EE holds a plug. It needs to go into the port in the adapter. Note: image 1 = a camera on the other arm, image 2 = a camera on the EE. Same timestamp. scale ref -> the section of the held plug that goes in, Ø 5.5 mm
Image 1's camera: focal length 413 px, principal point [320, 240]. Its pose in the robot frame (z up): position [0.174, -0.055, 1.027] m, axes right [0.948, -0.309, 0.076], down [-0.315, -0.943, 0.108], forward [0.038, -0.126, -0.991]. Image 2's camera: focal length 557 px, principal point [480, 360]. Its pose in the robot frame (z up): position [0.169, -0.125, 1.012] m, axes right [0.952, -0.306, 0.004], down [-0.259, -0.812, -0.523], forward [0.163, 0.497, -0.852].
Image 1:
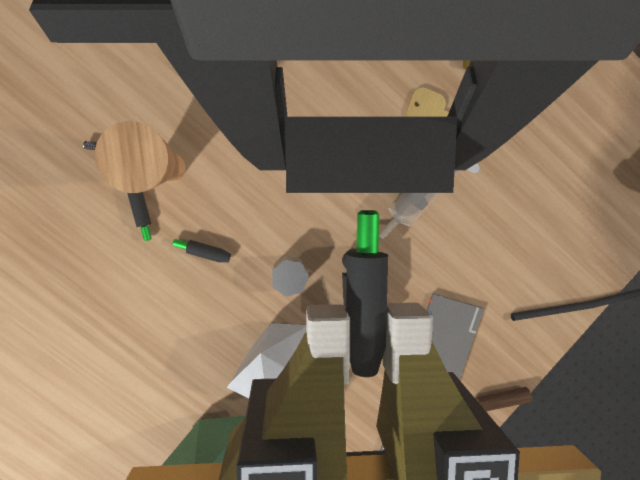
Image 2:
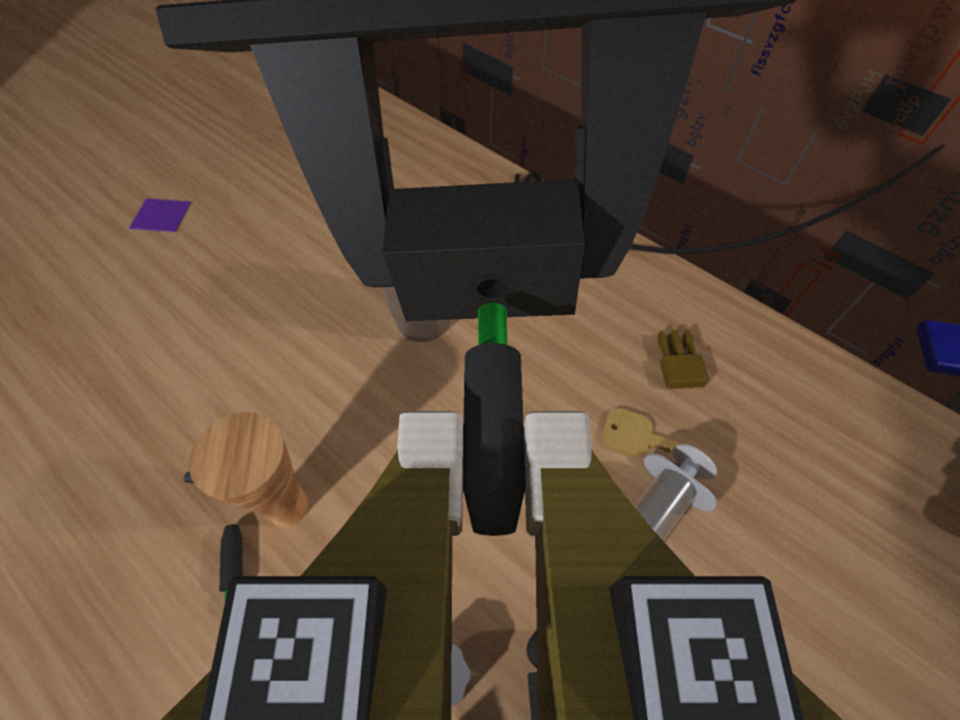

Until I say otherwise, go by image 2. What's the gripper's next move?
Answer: It's lined up and straight, so guide it straight in.
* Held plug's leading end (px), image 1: [368, 210]
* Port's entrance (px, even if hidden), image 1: [368, 191]
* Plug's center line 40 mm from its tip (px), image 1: [365, 363]
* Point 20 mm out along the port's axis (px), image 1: [366, 271]
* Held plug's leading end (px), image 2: [492, 307]
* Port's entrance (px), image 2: [492, 288]
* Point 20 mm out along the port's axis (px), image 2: [493, 379]
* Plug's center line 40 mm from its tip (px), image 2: [494, 518]
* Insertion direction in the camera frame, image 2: [0.00, -0.87, 0.49]
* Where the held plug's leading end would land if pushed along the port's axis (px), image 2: [492, 287]
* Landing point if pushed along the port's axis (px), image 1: [368, 191]
